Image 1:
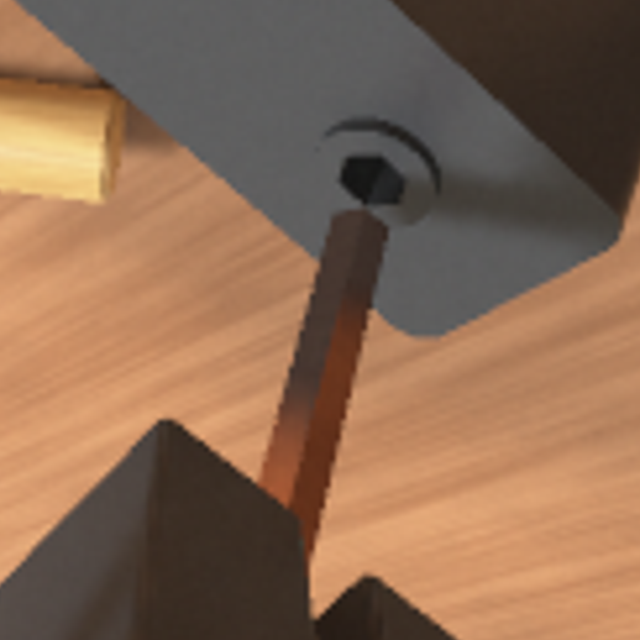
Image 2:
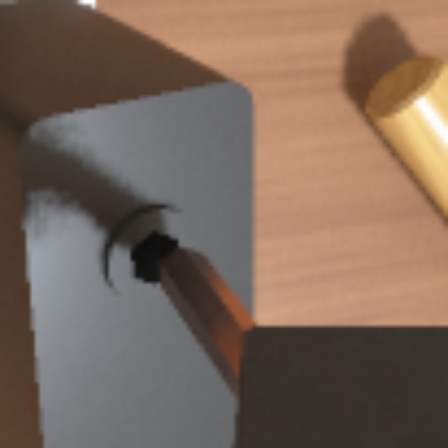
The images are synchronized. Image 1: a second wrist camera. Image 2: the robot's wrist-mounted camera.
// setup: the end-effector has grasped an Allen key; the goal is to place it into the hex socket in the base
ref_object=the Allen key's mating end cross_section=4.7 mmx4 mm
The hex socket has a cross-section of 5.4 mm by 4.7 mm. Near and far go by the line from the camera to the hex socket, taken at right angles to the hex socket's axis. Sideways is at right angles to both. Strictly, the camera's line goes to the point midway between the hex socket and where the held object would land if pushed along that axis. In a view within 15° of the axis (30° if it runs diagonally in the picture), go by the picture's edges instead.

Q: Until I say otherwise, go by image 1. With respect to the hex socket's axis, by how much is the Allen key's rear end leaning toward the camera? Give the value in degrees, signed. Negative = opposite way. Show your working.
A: Tip at [358, 231]
20 mm back along its center line: [308, 422]
If it were straight, that would be at [258, 447]
The difference has a component of 36.6 px toward the camera
At about 9.31 px/mm, that's 36.6 / 9.31 = 3.9 mm
Its rear end leans asin(3.9 / 20) = 11° that way, so its tip points away from the camera
Final answer: 11

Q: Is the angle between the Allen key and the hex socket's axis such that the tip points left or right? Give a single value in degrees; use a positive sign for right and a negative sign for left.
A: -6

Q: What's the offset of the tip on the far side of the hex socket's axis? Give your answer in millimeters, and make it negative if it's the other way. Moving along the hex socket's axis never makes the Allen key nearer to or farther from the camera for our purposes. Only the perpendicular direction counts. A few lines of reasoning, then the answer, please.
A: Image 1: tip at [358, 231], hex socket at [372, 180]
Image 2: tip at [181, 269], hex socket at [155, 258]
Let g be the gap along the axis, d the offset away from image 1's camera, and s the offset to the right in image 1
s ≈ 0.6 mm
In image 1 it looks 3.5 mm out along the axis: 0.72 g + 0.7 d = 3.5
In image 2 it looks -0.6 mm across the axis (down is positive): -0.94 d - 0.34 s = -0.6
Solving: g = 4.5 mm, d = 0.4 mm
Final answer: 0.4

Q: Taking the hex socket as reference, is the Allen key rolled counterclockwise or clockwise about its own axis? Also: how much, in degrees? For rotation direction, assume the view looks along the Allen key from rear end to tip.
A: 0 deg
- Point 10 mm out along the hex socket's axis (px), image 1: [326, 278]
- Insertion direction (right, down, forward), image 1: [0.38, -0.73, 0.57]
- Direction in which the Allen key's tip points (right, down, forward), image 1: [0.23, -0.65, 0.72]
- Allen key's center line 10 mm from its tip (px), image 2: [216, 318]
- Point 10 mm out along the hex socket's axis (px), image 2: [212, 301]
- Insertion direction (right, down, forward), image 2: [-0.55, -0.38, 0.74]
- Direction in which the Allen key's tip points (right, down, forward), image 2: [-0.35, -0.41, 0.84]
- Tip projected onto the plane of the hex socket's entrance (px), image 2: [156, 250]
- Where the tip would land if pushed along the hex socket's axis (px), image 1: [378, 188]

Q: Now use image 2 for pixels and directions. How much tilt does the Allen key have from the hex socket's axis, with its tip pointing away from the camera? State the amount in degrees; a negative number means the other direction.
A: 10
